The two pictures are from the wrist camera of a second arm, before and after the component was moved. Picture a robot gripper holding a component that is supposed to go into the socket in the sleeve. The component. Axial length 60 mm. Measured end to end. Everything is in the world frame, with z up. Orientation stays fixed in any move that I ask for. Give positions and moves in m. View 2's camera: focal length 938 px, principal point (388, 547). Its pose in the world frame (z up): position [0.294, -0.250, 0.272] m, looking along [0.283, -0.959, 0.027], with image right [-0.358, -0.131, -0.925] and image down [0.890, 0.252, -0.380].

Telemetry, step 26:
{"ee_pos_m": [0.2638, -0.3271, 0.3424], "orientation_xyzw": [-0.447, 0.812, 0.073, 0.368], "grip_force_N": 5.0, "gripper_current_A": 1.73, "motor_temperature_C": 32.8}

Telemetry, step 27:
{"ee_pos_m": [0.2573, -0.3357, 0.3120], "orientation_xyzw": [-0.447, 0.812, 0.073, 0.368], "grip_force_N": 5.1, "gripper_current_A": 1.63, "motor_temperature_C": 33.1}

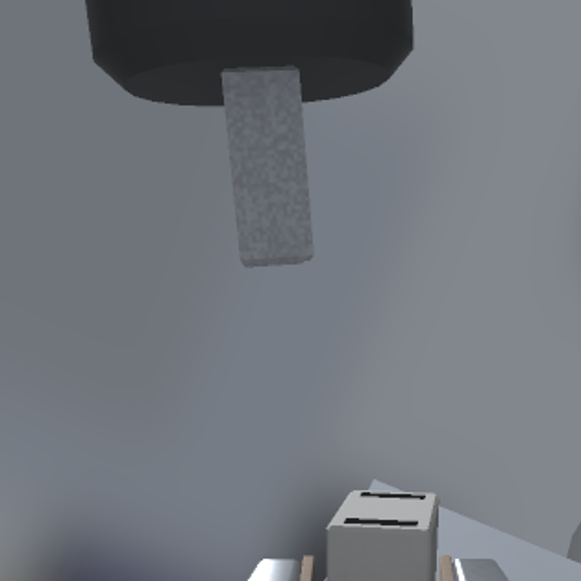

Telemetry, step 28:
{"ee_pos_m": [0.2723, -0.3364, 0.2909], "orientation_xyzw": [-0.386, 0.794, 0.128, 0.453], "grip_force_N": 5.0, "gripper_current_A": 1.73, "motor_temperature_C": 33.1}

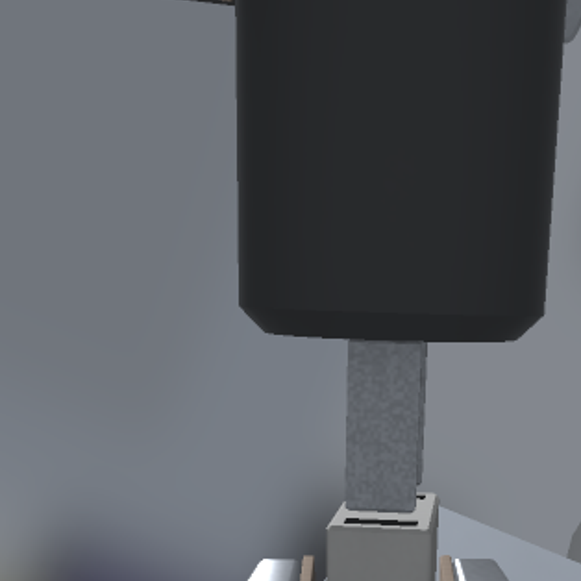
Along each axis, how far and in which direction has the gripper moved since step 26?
[0.0085, -0.0093, -0.0515]
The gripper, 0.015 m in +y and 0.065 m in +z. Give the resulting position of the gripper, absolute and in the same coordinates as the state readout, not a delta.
[0.2723, -0.3214, 0.3559]
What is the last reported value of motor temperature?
33.1 C
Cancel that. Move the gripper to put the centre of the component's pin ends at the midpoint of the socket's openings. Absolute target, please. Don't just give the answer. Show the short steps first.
Now at [0.2723, -0.3364, 0.2909]
Move by [0.0023, -0.0050, -0.0003]
x: 0.2723 + 0.0023 = 0.2746
y: -0.3364 - 0.0050 = -0.3414
z: 0.2909 - 0.0003 = 0.2906
=> [0.2746, -0.3414, 0.2906]
